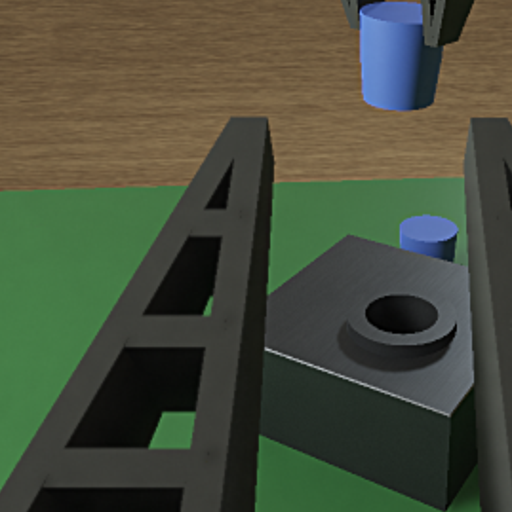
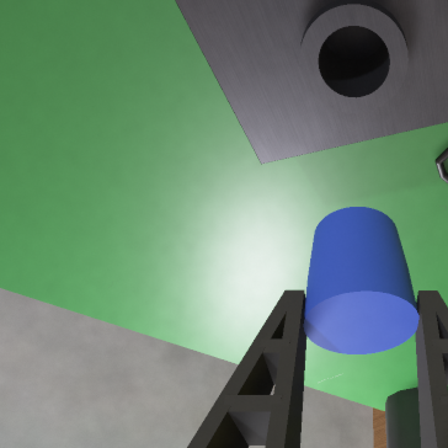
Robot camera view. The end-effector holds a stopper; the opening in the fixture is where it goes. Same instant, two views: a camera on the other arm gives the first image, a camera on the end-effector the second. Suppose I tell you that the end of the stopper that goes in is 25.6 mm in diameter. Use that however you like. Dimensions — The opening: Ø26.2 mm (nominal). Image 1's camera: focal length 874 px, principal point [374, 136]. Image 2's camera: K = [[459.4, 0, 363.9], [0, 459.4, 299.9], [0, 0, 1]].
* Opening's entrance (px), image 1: [401, 313]
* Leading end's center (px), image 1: [398, 98]
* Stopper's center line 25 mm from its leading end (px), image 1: [403, 22]
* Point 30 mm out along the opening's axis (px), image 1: [403, 238]
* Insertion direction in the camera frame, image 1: [-0.01, 0.94, 0.35]
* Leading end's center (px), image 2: [356, 238]
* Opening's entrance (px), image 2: [354, 63]
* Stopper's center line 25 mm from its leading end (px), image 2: [361, 314]
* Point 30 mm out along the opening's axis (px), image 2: [354, 111]
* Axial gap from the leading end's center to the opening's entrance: 82.2 mm
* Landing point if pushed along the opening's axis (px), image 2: [354, 76]
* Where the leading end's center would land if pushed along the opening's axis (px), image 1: [392, 318]
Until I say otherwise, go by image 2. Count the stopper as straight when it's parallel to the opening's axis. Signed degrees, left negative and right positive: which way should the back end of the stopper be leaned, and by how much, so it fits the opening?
-2°
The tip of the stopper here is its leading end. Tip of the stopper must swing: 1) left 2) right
2
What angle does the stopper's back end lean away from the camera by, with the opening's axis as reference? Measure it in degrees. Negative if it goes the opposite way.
0
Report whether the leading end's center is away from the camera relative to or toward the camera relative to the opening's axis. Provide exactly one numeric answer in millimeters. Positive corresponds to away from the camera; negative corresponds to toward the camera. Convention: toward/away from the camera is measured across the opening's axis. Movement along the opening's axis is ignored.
4.6
